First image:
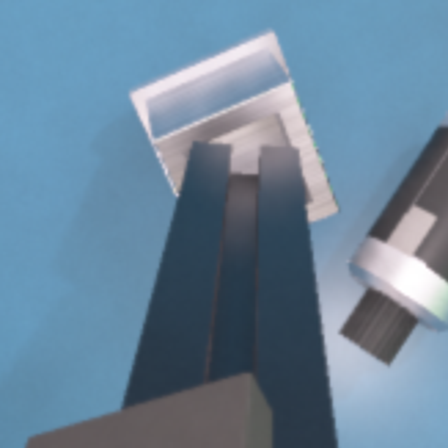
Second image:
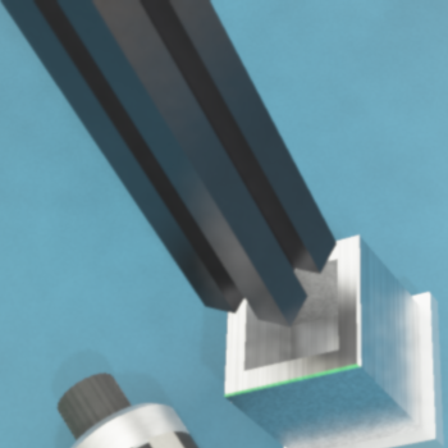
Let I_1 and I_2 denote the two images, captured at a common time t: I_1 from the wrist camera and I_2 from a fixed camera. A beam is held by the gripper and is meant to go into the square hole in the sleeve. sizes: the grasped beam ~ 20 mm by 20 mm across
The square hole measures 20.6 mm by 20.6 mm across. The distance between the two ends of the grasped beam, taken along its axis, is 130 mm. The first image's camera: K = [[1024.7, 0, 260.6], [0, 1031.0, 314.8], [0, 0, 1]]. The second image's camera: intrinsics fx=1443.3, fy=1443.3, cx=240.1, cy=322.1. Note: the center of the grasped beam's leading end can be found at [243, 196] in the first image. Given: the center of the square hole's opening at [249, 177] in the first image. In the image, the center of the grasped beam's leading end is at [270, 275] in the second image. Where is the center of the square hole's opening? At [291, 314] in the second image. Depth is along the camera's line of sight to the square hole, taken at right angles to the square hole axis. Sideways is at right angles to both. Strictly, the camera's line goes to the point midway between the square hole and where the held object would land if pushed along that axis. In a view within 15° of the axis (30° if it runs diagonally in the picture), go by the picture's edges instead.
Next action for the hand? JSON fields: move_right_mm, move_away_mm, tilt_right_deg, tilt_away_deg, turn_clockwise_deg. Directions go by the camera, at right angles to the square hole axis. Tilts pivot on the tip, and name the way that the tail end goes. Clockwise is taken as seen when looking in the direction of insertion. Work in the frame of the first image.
{"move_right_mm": 2.5, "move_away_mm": 1.4, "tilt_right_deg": 7, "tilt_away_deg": 7, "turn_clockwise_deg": -25}
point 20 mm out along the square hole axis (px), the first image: [265, 213]
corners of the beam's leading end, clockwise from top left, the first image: [192, 141], [299, 147], [291, 248], [189, 242]
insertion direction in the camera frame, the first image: [-0.15, -0.45, 0.88]
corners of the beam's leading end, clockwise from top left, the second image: [252, 226], [337, 243], [290, 327], [204, 306]
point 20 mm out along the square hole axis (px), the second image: [241, 266]
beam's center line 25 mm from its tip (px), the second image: [221, 192]
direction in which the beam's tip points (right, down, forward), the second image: [0.37, 0.57, 0.73]
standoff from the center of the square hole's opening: 11.2 mm
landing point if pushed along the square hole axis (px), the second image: [297, 302]
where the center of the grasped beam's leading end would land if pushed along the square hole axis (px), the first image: [235, 176]
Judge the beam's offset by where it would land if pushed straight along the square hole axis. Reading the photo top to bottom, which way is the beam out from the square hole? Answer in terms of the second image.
Toward the top
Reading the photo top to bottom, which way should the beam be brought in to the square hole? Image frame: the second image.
Toward the bottom
